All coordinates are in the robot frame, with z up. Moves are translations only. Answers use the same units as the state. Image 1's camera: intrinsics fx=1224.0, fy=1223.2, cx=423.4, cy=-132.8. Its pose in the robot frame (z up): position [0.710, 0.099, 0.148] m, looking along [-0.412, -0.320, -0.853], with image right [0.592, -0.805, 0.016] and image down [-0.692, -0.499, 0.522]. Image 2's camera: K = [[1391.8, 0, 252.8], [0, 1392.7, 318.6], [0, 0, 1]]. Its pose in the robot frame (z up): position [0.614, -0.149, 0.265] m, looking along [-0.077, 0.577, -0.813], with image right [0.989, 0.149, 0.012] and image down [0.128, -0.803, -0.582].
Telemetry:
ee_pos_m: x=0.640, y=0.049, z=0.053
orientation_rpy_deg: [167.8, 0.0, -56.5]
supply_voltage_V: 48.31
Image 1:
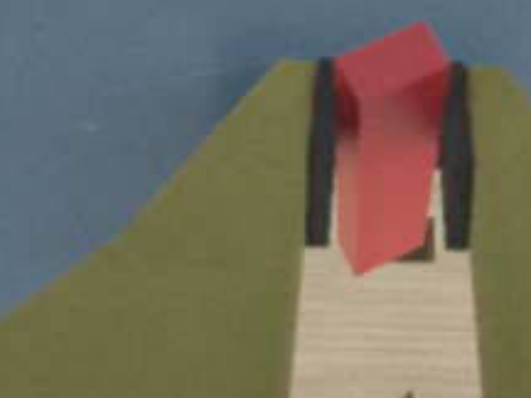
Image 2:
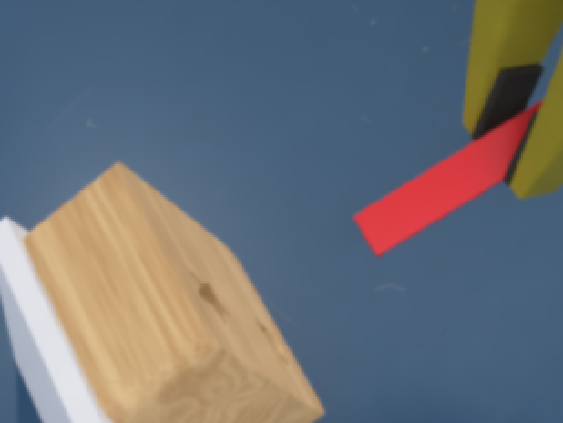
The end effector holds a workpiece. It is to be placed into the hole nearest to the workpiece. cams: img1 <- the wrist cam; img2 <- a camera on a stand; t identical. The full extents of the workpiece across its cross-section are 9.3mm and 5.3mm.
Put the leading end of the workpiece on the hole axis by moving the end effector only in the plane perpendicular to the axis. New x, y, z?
x=0.644, y=0.048, z=0.048
